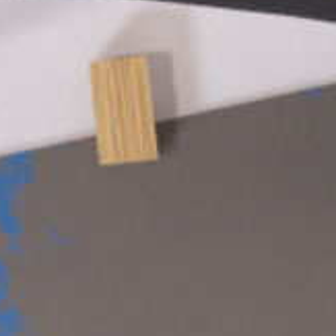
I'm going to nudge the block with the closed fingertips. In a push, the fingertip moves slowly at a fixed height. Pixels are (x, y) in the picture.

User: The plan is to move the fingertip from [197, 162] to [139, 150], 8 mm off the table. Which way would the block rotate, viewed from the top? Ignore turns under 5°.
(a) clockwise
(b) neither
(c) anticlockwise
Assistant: a

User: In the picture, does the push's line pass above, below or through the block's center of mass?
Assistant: Below it

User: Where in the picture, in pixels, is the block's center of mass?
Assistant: [122, 111]

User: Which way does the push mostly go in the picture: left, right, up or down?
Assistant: left
